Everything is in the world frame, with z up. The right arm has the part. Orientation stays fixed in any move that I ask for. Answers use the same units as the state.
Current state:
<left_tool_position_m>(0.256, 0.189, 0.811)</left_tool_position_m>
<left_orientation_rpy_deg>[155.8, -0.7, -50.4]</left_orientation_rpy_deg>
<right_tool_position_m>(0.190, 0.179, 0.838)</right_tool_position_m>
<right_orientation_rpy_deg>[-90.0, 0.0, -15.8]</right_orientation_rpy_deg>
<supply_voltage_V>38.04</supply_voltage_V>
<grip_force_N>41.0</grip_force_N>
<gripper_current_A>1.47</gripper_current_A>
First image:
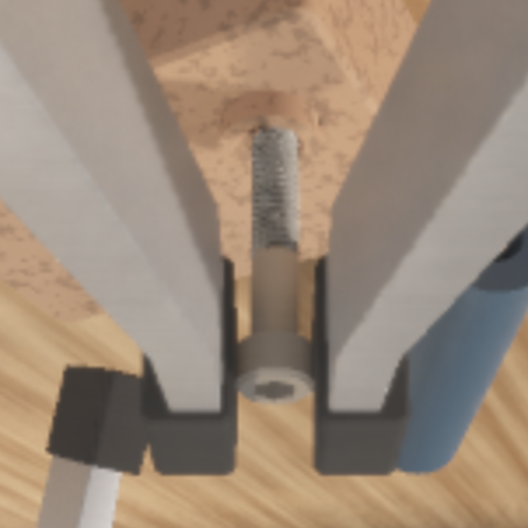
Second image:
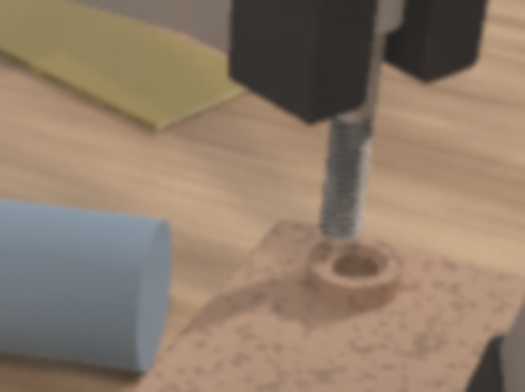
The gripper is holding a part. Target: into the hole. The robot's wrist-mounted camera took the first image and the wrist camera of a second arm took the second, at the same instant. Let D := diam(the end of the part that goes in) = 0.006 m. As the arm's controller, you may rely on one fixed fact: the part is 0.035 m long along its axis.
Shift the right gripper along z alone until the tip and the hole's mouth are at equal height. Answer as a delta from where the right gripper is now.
(0.000, 0.000, -0.002)

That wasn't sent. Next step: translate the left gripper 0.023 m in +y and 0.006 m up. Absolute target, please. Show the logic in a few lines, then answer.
Now at (0.256, 0.189, 0.811)
Move by (0.000, 0.023, 0.006)
x: 0.256 + 0.000 = 0.256
y: 0.189 + 0.023 = 0.212
z: 0.811 + 0.006 = 0.817
So: (0.256, 0.212, 0.817)
